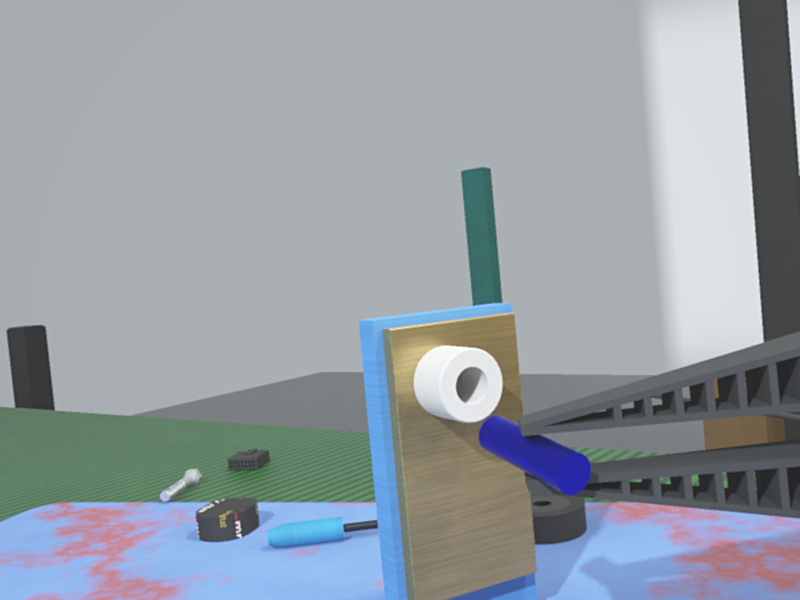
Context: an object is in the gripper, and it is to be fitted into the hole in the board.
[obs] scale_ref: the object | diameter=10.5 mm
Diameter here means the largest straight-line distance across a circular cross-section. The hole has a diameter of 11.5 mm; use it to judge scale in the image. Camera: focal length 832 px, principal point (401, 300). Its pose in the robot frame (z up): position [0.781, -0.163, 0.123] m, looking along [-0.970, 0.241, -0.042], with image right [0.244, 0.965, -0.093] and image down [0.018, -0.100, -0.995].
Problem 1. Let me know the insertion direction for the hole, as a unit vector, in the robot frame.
[-0.97, -0.23, 0.00]
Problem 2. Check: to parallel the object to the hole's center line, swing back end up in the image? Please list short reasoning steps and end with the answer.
Tip at (494, 433)
30 mm back along its center line: (562, 467)
If it were straight, that would be at (562, 450)
The difference has a component of 17.1 px down in the image
At about 4.09 px/mm, that's 17.1 / 4.09 = 4.2 mm
Its back end leans asin(4.2 / 30) = 8° that way, so its tip points up in the image
=> yes
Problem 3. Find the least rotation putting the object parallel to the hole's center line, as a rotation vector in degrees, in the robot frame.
[2, -8, 0]
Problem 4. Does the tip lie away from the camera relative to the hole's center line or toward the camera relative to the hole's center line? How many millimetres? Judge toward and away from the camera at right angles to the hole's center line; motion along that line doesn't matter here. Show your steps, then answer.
Tip at (494, 433), hole at (472, 385)
Gap along the axis ≈ 16.1 mm
Pushed straight in, it lands at (464, 426)
Its miss has a component of 0.2 px toward the camera
Scale that way ≈ 2.85 px/mm
Offset = 0.2 / 2.85 = 0.1 mm
=> toward, 0.1 mm
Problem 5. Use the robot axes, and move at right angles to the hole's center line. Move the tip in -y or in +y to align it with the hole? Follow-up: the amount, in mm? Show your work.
Move down in the image ≈ -12.3 mm, along [0.07, -0.31, -0.95]
Move away from the camera ≈ 0.1 mm, along [-0.22, 0.92, -0.32]
y: -12.3 × -0.31 + 0.1 × 0.92 = 3.9 mm
=> +y, 3.9 mm
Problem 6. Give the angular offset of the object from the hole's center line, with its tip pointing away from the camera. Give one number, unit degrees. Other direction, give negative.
-2
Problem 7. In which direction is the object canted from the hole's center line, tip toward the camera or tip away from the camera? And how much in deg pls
toward, 2°
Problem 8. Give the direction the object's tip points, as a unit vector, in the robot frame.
[-0.96, -0.22, 0.14]
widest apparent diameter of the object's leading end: 38 px
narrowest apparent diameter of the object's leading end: 30 px
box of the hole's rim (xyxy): [455, 366, 488, 404]
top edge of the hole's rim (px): (475, 366)
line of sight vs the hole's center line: 33°
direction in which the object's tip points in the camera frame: [-0.46, -0.14, 0.88]
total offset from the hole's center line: 12.3 mm
